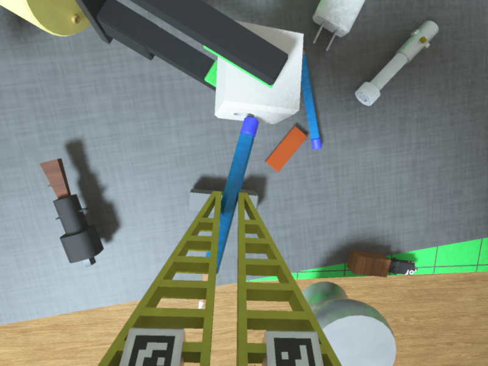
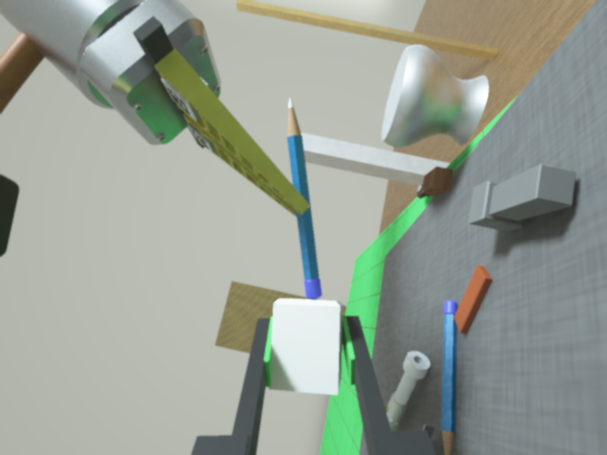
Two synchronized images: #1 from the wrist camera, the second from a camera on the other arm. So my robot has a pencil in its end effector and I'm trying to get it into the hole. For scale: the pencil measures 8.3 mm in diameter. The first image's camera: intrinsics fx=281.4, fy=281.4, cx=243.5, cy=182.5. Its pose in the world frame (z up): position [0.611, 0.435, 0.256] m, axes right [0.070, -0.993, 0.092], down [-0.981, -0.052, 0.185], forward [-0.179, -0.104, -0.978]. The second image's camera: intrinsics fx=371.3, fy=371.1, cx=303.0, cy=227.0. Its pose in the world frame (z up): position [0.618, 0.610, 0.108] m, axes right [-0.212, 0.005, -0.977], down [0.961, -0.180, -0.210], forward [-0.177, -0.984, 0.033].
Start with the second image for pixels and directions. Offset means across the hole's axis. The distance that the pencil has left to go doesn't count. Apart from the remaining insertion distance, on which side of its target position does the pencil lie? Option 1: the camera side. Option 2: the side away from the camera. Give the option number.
2

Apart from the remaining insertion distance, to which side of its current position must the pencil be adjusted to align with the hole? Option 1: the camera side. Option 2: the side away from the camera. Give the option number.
1

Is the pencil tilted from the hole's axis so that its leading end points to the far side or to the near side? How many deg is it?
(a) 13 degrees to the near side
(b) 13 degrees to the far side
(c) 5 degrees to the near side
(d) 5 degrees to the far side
b

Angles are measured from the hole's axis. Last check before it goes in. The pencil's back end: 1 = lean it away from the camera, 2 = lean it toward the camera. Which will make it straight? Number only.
1

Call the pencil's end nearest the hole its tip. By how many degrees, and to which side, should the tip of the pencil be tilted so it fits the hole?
9° to the left

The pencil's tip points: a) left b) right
b

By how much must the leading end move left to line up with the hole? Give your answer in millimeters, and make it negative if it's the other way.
+2.2

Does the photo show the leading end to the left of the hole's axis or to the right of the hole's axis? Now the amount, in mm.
right, 2.2 mm
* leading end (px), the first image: [251, 119]
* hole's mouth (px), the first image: [243, 115]
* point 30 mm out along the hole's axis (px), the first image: [240, 171]
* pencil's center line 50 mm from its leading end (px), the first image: [227, 208]
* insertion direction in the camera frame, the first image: [0.05, -1.00, -0.01]
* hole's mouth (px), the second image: [309, 300]
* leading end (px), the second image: [314, 297]
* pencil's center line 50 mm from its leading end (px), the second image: [302, 200]
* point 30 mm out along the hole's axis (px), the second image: [311, 240]
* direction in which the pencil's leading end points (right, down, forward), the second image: [0.12, 0.99, 0.04]
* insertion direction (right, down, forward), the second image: [-0.04, 0.98, -0.18]
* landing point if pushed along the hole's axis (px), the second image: [314, 300]
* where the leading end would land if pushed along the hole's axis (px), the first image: [252, 116]

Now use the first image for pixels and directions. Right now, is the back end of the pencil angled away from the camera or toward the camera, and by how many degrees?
Toward the camera, 11 degrees

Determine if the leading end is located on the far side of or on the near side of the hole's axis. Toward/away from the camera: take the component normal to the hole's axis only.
far side

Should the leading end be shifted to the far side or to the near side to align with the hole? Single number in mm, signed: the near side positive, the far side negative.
+2.9
